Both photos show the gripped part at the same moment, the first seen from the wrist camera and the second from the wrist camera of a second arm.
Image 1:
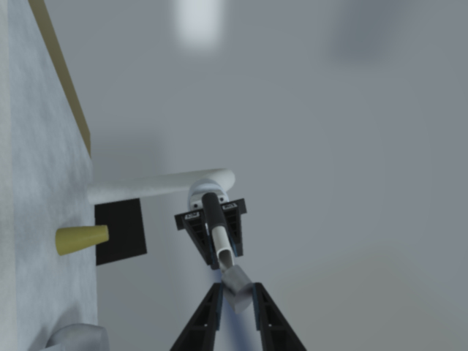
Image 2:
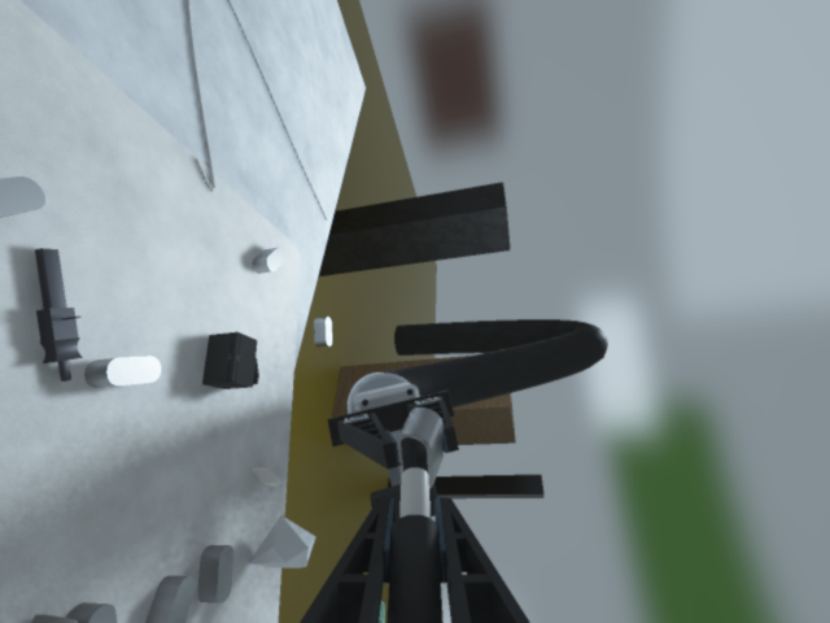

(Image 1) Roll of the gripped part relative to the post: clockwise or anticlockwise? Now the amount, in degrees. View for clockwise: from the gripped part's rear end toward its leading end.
clockwise, 1.6 degrees
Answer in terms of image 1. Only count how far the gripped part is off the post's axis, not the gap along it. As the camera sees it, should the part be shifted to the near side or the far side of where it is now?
the near side
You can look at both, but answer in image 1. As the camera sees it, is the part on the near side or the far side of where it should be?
the far side
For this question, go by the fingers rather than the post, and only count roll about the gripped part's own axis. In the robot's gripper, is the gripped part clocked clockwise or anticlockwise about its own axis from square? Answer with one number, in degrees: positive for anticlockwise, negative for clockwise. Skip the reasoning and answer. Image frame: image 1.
1.2
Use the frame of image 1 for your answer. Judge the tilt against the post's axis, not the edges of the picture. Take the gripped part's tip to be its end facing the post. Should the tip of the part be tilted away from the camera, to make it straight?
Yes
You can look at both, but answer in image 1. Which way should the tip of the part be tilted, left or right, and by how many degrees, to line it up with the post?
Right, 20.2 degrees
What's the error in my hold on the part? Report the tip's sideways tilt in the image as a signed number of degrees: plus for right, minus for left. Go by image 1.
-20.2°
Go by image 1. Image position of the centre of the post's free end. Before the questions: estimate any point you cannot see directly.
(226, 261)
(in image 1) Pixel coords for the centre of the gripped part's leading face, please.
(230, 280)
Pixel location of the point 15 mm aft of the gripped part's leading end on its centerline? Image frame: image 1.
(243, 297)
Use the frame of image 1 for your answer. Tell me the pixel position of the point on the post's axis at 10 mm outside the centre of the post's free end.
(229, 273)
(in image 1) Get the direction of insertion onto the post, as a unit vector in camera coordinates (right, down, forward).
[-0.24, -0.49, 0.84]
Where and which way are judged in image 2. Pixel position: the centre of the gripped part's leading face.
(414, 463)
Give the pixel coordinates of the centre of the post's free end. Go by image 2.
(415, 496)
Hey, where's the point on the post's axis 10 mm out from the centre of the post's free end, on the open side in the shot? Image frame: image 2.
(415, 477)
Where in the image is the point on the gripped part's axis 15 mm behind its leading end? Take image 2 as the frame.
(426, 437)
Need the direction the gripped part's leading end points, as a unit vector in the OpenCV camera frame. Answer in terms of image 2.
[-0.35, 0.51, -0.79]
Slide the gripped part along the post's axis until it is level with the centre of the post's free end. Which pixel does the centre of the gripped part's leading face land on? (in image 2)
(414, 485)
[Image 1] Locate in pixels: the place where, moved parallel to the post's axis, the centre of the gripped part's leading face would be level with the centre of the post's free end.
(227, 266)
